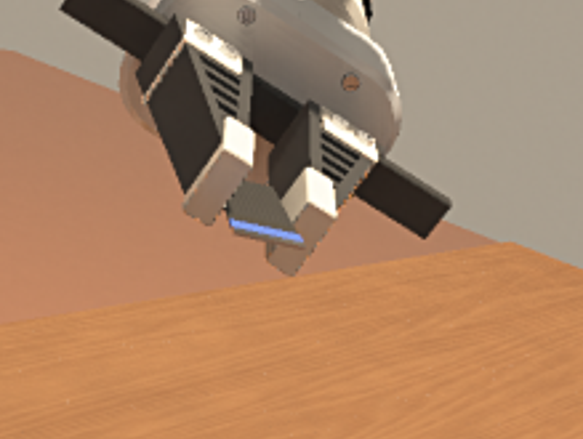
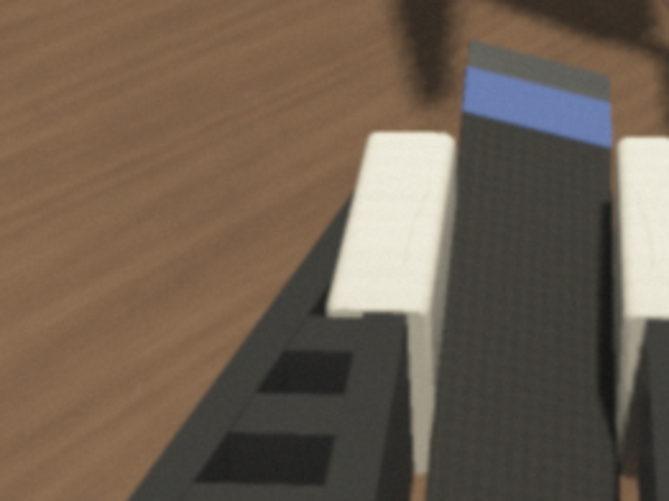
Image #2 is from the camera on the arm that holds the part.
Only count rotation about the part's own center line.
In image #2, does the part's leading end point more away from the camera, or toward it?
Away
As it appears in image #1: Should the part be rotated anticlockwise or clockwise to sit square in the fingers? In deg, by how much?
Clockwise, 19°
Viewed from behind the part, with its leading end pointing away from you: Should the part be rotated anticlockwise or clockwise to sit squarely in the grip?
Anticlockwise
